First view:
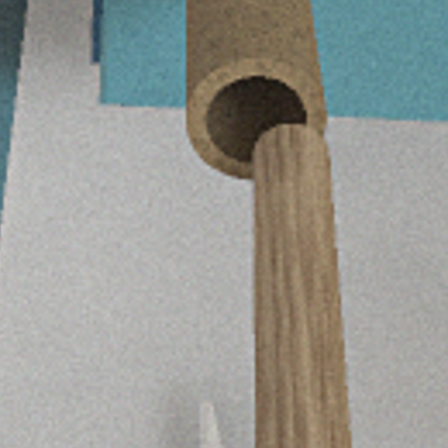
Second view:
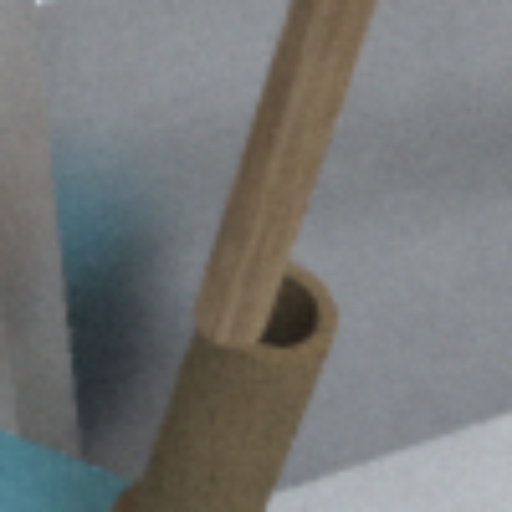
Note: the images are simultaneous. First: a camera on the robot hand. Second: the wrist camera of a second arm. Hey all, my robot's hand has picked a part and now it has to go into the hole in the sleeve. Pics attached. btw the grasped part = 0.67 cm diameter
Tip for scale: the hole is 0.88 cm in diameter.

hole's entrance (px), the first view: [256, 120]
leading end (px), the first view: [291, 156]
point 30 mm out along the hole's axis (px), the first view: [271, 331]
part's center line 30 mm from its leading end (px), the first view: [300, 377]
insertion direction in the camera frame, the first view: [0.01, -0.46, 0.89]
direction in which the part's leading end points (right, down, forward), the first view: [0.04, -0.47, 0.88]
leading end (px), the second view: [228, 319]
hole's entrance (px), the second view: [272, 308]
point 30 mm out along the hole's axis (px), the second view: [352, 93]
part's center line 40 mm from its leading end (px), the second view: [330, 9]
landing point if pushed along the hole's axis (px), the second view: [228, 321]
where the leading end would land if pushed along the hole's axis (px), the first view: [291, 154]
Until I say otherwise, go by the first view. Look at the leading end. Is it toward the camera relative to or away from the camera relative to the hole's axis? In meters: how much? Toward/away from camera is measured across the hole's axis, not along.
away, 0.0038 m
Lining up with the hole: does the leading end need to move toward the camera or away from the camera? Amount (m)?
toward, 0.0038 m
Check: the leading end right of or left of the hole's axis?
right
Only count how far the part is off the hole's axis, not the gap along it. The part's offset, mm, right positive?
2.8 mm
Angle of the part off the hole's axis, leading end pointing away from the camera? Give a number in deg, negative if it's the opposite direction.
-1
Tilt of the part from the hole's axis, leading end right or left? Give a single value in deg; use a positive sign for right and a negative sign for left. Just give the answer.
2
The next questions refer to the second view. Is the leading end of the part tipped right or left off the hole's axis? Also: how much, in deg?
right, 1°
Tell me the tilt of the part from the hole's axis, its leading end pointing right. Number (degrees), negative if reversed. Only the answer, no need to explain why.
1
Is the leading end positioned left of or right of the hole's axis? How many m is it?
left, 0.0034 m
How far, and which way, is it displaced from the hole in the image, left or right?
3.4 mm left
